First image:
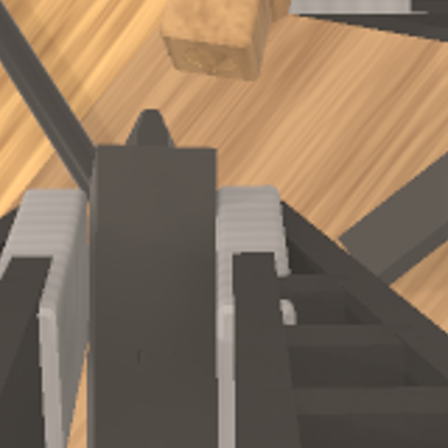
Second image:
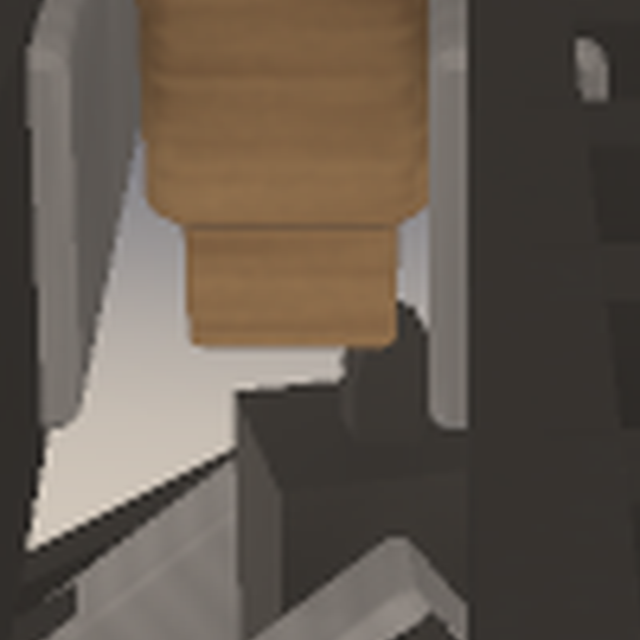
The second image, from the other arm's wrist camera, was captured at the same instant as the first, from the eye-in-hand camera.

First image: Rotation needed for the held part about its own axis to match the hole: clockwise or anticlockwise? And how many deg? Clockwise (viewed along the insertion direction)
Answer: anticlockwise, 14.5 deg
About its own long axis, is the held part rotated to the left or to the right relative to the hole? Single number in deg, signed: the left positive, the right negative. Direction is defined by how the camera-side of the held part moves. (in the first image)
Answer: -14.5
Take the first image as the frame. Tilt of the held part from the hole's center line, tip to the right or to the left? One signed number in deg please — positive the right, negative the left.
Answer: -12.6
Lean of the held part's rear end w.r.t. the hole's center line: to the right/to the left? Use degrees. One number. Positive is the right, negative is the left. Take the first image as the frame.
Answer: 12.6
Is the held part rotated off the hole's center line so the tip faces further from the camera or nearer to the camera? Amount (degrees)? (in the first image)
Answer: further, 2.4 deg
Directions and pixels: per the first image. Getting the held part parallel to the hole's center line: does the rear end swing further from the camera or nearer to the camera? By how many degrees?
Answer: further, 2.4 deg
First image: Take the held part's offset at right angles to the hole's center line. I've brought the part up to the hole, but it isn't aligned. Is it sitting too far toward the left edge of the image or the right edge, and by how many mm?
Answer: The left edge, 4 mm
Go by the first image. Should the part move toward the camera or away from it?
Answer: toward
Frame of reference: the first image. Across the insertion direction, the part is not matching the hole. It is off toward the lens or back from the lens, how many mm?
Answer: Back from the lens, 5 mm.
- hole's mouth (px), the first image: (209, 59)
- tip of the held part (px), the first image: (150, 112)
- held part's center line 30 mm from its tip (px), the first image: (150, 430)
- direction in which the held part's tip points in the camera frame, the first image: [-0.01, -0.95, 0.32]
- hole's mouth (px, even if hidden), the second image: (296, 293)
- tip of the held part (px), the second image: (390, 308)
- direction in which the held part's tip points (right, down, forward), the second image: [-0.01, -0.97, -0.24]
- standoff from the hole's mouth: 5 mm
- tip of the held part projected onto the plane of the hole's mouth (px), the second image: (389, 223)
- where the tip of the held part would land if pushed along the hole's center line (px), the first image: (161, 67)
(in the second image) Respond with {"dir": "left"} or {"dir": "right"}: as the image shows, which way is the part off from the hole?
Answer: {"dir": "right"}
